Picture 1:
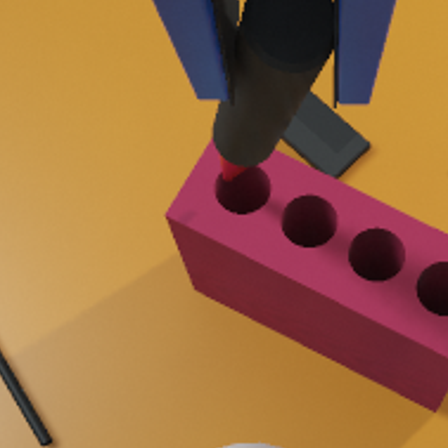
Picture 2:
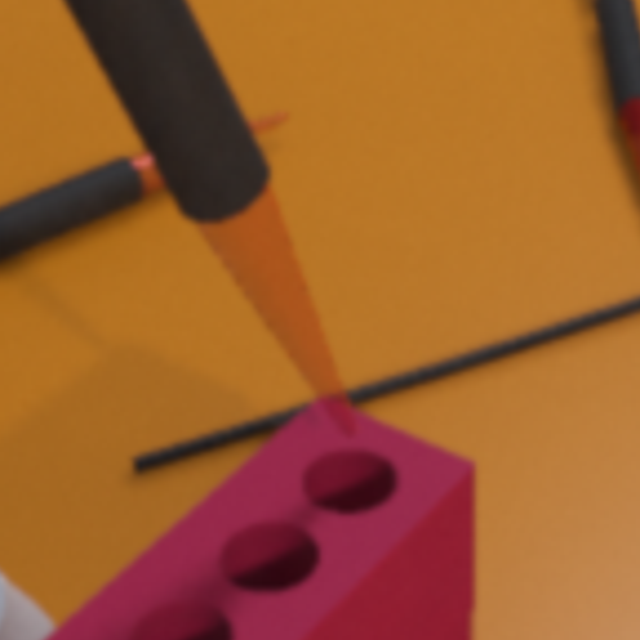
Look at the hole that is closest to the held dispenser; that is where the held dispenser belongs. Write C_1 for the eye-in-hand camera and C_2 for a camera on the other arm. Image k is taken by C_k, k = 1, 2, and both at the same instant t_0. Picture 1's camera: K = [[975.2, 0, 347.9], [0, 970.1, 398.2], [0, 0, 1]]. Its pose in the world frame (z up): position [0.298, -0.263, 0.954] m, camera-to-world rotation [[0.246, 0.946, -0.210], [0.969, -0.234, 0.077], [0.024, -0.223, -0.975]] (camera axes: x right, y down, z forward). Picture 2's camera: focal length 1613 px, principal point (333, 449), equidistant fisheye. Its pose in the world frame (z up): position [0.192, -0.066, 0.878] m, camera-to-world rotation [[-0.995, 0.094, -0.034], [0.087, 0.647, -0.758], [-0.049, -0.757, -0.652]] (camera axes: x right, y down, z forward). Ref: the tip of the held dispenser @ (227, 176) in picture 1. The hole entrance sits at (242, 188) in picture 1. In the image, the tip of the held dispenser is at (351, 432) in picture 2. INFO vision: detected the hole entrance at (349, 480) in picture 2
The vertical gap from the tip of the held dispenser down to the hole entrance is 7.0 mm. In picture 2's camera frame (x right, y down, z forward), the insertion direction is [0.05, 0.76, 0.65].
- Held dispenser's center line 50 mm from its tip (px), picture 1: (244, 136)
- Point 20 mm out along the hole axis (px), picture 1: (236, 153)
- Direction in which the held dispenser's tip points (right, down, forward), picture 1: [-0.19, -0.05, 0.98]
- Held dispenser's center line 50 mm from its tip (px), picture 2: (230, 199)
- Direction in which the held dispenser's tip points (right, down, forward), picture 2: [0.34, 0.62, 0.70]
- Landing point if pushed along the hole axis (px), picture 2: (353, 466)
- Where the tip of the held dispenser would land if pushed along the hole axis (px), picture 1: (229, 187)
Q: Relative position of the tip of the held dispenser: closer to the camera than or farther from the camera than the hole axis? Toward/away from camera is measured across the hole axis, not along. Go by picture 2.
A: Farther
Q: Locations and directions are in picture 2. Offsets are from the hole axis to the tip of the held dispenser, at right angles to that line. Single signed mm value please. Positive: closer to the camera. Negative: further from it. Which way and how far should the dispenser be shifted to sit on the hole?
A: 3
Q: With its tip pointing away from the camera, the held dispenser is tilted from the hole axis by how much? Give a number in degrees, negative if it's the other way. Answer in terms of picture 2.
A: 7
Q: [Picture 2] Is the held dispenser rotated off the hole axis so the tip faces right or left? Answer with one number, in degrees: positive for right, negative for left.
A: 17
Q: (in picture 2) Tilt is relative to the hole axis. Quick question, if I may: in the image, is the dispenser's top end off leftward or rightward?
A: It is off 17° leftward.
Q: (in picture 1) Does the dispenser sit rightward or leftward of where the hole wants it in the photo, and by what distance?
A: Leftward, 3 mm
